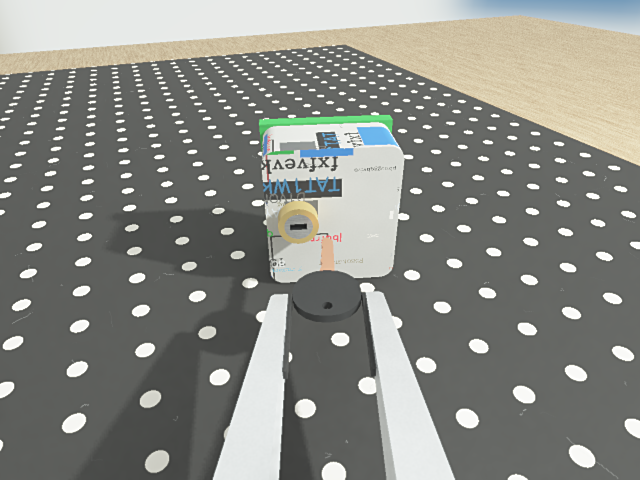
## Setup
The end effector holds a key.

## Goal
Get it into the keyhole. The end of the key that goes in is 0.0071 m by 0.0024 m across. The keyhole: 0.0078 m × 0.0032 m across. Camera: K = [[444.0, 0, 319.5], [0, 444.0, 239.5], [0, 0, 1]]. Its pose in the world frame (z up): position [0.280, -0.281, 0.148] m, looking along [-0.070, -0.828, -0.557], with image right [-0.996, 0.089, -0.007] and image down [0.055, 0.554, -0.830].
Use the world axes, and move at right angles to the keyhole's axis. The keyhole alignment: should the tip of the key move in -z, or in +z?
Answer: +z
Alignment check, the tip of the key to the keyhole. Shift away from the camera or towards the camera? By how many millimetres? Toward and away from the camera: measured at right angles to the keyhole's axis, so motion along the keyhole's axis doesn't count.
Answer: towards, 7.3 mm
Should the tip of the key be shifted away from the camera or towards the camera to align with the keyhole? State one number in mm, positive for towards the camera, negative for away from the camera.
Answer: +7.3
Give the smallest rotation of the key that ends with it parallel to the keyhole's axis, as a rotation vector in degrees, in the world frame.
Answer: [0, 0, 5]
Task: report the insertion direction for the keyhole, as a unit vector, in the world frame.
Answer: [0.00, -1.00, 0.00]
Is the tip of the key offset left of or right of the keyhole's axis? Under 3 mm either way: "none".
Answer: right
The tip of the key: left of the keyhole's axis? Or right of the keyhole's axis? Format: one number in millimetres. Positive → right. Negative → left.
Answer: +11.3
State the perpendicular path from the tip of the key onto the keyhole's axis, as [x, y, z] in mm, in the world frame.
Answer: [12.0, 0.0, 6.2]
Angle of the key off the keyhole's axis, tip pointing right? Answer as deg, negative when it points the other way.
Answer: +5
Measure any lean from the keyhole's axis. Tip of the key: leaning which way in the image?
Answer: Right
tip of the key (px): x=325, y=239
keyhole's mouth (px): x=298, y=226
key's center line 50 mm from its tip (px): x=327, y=315
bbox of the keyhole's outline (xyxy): [289, 223, 307, 230]
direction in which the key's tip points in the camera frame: [-0.01, -0.56, 0.83]
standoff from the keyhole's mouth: 2.4 mm
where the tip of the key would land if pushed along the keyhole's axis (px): x=324, y=236
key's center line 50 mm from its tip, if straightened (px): x=338, y=314
